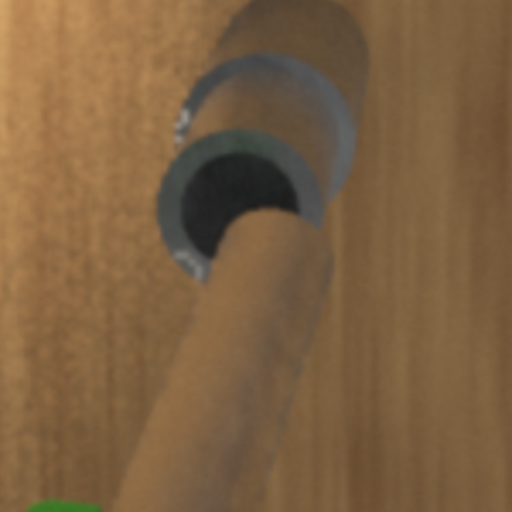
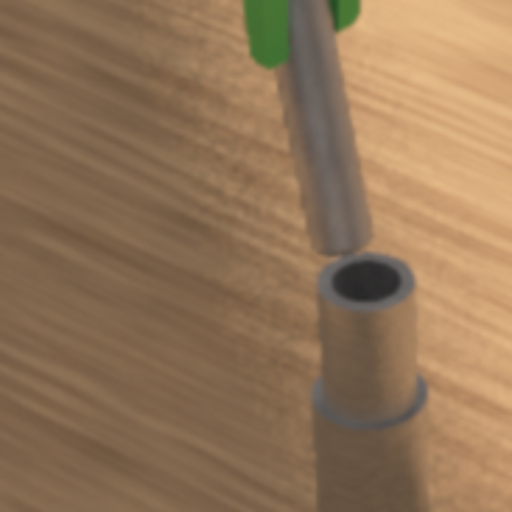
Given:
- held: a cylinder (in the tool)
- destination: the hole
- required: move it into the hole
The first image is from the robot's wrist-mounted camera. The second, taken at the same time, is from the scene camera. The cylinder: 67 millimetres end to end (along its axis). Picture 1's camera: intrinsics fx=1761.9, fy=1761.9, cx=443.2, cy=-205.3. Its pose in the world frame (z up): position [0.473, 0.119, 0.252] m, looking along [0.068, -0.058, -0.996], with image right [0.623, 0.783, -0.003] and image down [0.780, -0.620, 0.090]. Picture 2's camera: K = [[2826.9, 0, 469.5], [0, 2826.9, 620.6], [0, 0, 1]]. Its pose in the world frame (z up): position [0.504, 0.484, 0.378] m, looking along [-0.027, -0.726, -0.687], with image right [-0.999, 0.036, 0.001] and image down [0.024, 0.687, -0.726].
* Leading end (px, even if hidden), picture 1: (280, 248)
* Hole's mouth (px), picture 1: (239, 210)
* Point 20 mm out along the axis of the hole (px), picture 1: (215, 277)
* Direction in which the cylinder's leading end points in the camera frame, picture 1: [0.15, -0.41, 0.90]
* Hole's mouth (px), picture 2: (366, 281)
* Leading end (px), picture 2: (344, 248)
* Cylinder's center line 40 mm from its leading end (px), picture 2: (300, 31)
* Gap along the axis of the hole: 10 mm
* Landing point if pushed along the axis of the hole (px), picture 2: (345, 294)
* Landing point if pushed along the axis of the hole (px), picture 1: (290, 215)
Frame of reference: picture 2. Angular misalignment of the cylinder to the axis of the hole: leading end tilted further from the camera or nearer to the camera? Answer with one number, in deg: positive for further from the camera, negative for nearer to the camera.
-19
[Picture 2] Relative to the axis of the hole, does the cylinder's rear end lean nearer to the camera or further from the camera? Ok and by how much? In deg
Further, 19 degrees
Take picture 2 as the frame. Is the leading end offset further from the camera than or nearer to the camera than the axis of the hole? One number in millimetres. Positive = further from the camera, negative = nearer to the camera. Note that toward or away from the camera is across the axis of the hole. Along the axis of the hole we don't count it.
-4
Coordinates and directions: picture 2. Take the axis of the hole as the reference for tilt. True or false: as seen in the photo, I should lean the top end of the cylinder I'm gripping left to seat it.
False
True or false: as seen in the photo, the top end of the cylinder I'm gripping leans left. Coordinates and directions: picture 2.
True
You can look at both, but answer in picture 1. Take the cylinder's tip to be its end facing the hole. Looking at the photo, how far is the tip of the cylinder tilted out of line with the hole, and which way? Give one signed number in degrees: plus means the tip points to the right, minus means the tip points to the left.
2°
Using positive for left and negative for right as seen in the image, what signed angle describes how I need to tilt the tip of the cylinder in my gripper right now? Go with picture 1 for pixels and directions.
2°
